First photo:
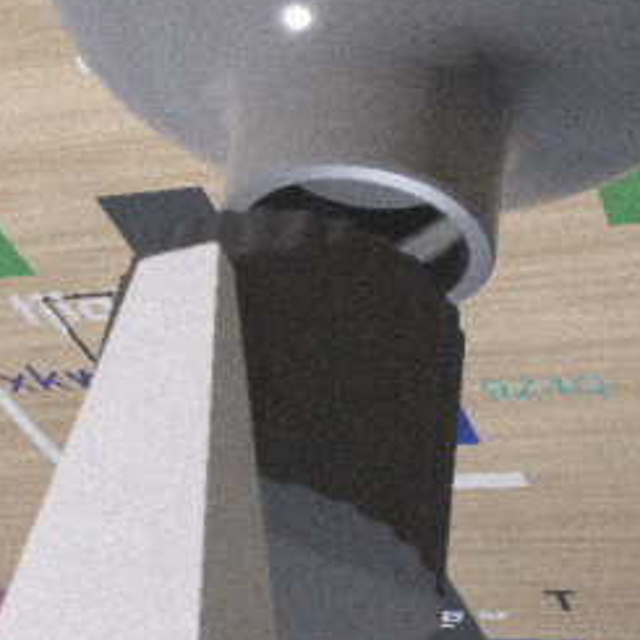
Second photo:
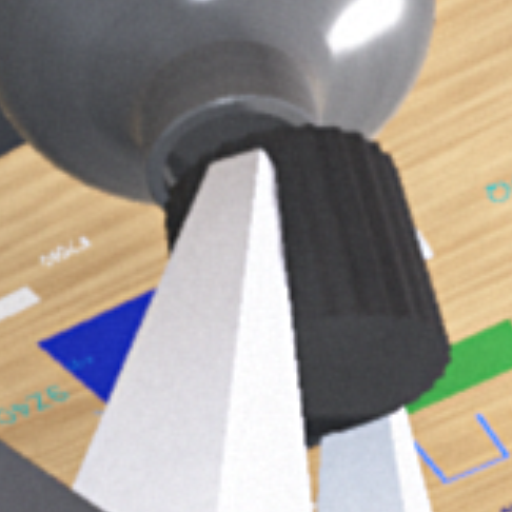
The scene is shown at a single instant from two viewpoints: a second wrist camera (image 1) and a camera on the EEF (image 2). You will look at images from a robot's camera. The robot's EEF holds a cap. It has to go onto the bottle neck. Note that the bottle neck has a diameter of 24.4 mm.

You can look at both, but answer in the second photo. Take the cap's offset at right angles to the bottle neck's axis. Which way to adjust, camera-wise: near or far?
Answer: Far.
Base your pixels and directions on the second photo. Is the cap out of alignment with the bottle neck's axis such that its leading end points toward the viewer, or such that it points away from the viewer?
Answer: Toward
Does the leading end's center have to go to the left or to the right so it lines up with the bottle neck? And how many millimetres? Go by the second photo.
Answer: Left, 4.5 mm
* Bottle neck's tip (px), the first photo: [353, 248]
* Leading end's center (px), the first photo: [288, 332]
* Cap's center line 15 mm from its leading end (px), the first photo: [261, 476]
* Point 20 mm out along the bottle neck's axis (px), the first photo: [323, 453]
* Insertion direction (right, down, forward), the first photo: [0.15, -0.82, 0.56]
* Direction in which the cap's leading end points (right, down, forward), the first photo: [0.15, -0.71, 0.69]
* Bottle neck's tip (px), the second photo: [239, 171]
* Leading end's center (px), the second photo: [282, 202]
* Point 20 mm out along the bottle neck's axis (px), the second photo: [262, 285]
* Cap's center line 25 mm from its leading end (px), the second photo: [322, 380]
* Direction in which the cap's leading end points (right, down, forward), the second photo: [-0.19, -0.77, 0.61]
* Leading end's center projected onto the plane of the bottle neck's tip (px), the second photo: [272, 157]
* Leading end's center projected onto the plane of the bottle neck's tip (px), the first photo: [302, 250]
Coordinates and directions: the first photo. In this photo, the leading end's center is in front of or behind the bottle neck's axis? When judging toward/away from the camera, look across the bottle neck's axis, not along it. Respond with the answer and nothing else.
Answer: Behind
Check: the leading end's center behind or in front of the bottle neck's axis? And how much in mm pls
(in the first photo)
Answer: Behind, 1.6 mm
